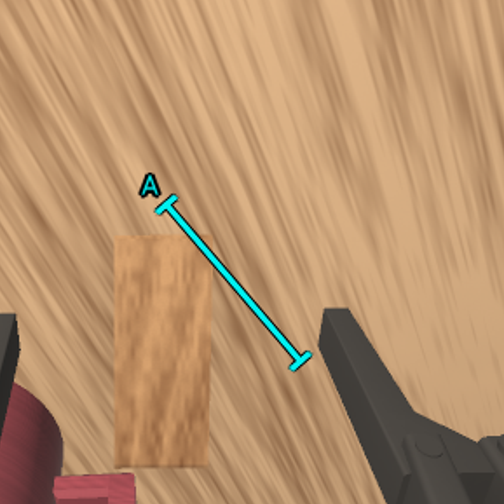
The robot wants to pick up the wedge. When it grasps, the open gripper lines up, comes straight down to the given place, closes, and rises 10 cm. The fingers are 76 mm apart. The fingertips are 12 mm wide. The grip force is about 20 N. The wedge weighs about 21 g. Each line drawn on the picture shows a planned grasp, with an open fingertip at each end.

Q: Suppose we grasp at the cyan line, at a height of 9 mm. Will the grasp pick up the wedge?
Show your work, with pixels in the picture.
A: Open fingertips: [166, 204] and [300, 361]
Way in: clear.
Between the pads: nothing. They close 2 mm short of it.
Answer: No
